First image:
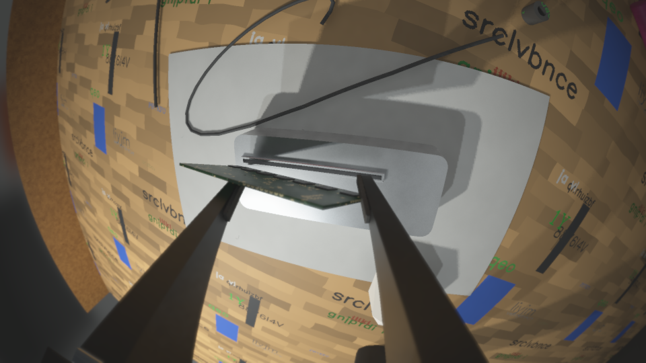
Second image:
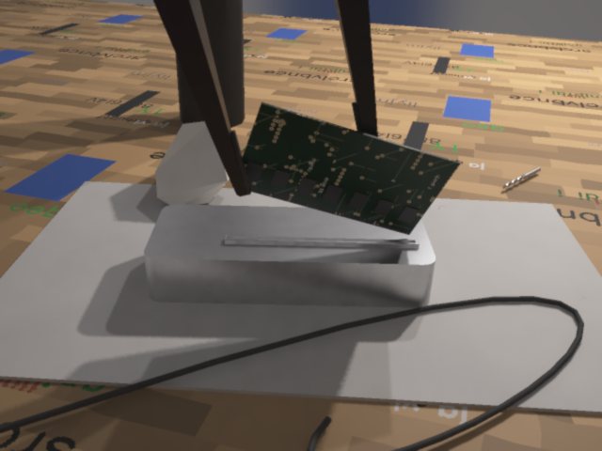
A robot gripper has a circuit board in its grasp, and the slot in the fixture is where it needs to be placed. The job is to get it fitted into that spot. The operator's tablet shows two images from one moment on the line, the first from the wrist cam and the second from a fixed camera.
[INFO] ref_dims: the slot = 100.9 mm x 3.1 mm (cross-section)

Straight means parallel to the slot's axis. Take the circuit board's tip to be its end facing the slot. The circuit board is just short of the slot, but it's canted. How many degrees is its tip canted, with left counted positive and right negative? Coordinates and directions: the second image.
+18°
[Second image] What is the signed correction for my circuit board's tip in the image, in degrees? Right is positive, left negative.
18°
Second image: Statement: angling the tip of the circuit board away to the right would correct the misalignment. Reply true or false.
true
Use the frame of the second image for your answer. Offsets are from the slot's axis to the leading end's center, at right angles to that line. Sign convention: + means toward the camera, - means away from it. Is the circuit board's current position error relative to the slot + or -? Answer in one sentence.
The error is -.
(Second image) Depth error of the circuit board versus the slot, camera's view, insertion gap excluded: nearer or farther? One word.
farther
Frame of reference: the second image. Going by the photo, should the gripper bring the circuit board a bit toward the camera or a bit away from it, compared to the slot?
A bit toward the camera, 2 mm.
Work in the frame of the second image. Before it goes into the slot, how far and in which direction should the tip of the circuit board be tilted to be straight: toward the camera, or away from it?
19° toward the camera
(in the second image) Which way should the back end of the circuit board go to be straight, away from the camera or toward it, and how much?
Away from the camera, 19 degrees.
